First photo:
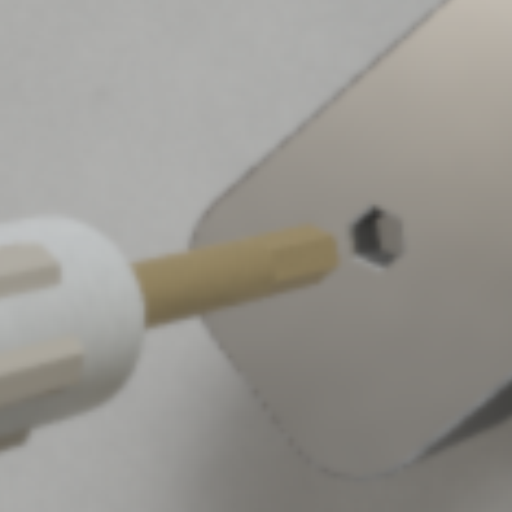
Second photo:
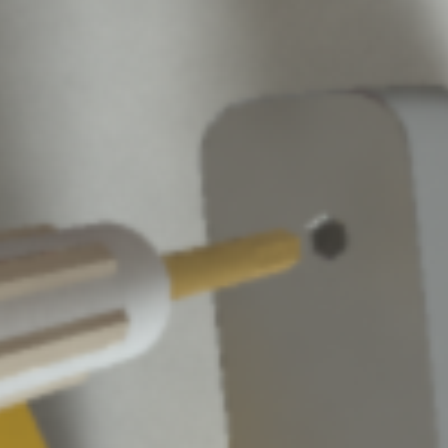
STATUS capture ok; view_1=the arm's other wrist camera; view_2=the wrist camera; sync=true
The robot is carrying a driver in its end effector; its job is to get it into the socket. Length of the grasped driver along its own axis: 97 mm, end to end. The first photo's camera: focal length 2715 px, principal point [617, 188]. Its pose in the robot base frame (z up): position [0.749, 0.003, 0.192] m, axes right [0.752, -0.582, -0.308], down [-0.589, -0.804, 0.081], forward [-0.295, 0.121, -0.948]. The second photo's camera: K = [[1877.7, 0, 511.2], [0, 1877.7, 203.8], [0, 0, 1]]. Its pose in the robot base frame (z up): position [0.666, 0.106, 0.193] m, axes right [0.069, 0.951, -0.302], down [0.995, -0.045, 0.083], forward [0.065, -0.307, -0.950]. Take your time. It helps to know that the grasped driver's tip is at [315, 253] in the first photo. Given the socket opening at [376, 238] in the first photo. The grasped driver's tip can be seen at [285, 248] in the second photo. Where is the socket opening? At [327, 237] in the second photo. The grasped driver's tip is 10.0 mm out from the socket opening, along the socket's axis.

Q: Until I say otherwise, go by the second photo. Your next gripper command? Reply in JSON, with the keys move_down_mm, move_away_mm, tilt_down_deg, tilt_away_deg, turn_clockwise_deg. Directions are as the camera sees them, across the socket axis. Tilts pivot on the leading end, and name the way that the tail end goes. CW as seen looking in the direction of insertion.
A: {"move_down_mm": 0.0, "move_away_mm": 0.0, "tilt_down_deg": 0, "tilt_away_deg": 0, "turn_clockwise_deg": 0}
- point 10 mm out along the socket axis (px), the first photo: [315, 253]
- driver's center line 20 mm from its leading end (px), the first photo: [169, 288]
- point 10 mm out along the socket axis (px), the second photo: [285, 248]
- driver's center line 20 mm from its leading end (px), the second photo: [186, 272]
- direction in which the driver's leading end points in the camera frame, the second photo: [0.30, -0.08, 0.95]
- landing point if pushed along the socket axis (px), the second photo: [327, 238]
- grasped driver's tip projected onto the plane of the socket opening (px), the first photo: [376, 238]
